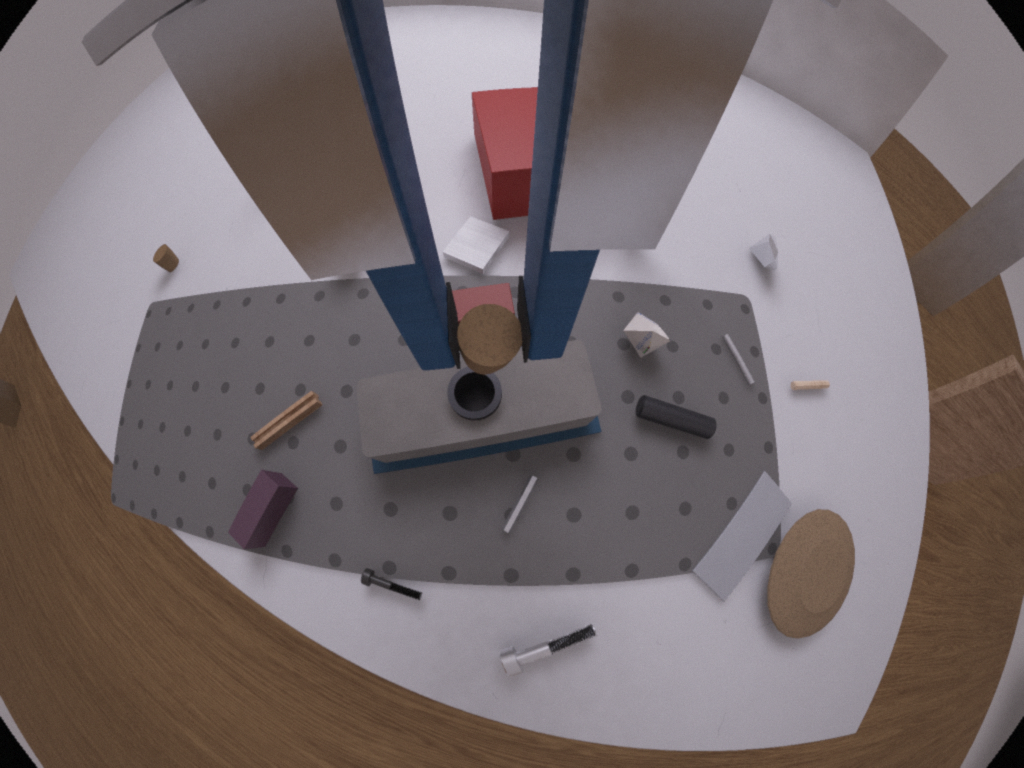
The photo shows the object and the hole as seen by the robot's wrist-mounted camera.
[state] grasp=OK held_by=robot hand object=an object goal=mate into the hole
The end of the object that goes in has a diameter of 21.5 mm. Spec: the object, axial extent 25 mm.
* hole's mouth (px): (474, 391)
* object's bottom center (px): (484, 352)
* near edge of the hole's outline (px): (478, 411)
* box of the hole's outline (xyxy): [454, 372, 494, 411]
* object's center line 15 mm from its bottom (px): (487, 342)
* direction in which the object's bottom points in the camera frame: [-0.15, 0.17, 0.97]
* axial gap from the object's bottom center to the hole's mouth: 52.6 mm
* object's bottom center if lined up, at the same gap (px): (464, 356)
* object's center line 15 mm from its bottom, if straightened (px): (482, 338)
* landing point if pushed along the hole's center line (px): (489, 388)
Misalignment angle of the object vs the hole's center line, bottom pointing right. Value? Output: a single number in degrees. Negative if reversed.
-5.7
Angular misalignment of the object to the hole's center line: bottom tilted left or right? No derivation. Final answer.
left
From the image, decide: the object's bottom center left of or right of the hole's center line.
right
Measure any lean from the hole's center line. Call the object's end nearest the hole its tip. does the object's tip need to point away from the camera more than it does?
no
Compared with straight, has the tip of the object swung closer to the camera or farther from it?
farther
